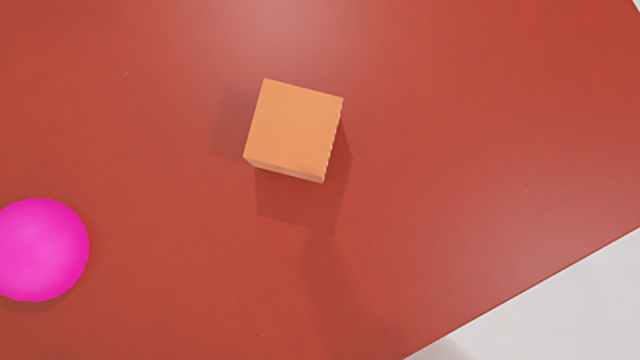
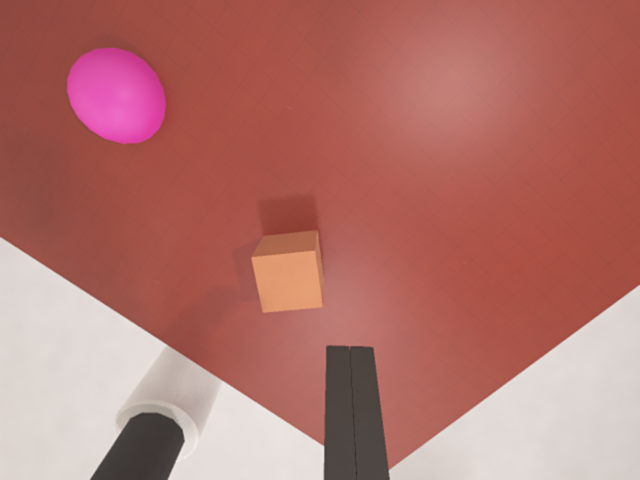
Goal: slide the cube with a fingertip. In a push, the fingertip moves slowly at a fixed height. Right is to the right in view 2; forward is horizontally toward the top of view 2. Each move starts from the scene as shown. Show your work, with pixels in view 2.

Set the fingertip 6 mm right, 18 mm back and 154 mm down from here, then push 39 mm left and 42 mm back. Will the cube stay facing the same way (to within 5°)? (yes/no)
Center of mass: (291, 269)
Path: (345, 251) to (301, 293)
Looking along the push, its line passes 27 mm left of the center of mass.
Pushing on the left turns it clockwise.
Answer: no

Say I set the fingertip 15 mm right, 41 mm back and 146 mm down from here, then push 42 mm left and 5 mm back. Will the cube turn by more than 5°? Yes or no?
Center of mass: (291, 269)
Path: (356, 280) to (307, 285)
Looking along the push, its line passes 21 mm left of the center of mass.
Pushing on the left turns it clockwise.
Answer: Yes

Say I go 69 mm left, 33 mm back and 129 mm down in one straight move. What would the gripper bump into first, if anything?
Path of the gripper's tip: (349, 350) to (255, 279)
Height above the table: 160 mm to 32 mm
After 132 mm, a finger hits the cube at (271, 288).
Answer: The cube

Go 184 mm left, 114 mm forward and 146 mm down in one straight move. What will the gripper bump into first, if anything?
Path of the gripper's tip: (349, 350) to (88, 83)
Height above the table: 160 mm to 14 mm
After 228 mm, a finger hits the dome at (98, 107).
Answer: The dome
